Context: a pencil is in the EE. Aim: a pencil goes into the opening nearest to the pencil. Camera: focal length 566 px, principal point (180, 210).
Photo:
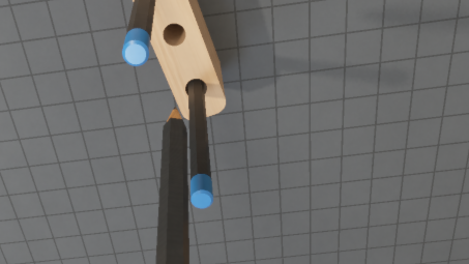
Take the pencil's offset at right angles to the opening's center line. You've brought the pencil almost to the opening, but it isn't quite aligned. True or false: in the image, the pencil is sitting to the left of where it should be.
False
